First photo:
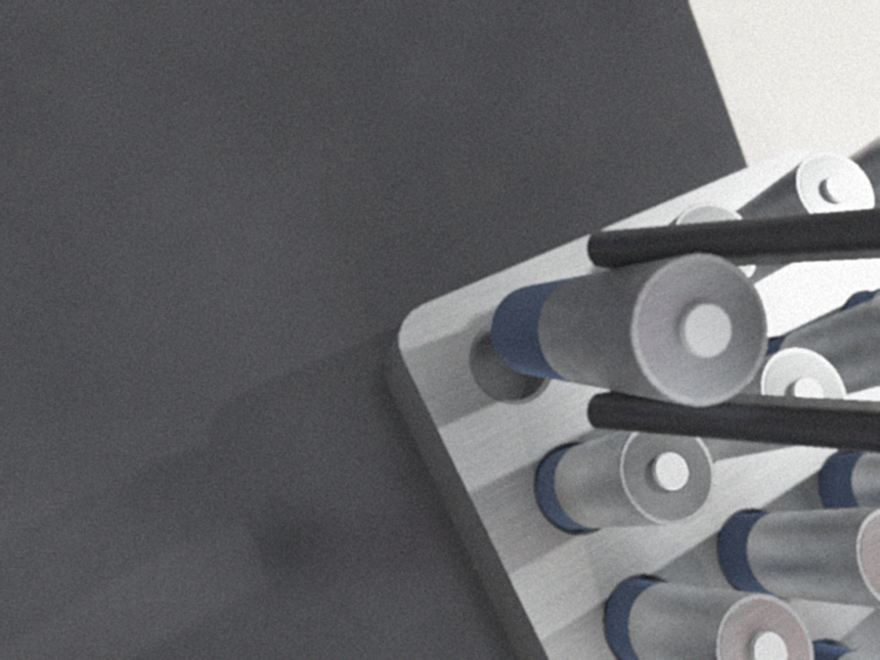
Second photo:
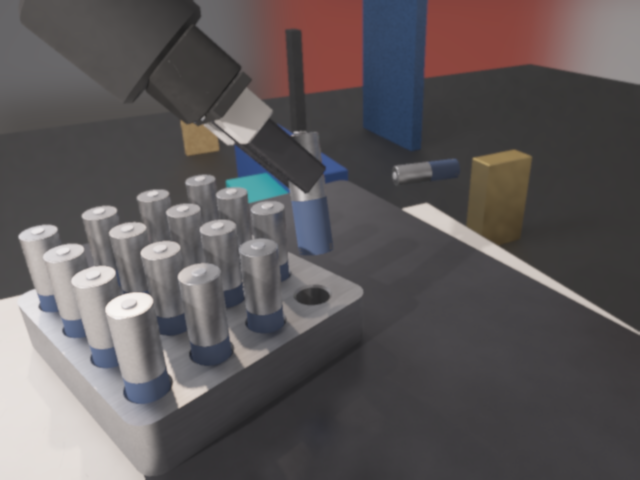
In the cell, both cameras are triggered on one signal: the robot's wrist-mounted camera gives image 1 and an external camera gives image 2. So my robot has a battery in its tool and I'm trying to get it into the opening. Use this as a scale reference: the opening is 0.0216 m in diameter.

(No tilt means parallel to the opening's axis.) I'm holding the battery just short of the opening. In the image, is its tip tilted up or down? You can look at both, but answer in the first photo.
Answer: Up
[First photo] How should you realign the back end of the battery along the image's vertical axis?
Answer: Tilt it up
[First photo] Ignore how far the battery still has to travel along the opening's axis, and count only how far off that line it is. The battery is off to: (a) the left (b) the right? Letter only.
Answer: a
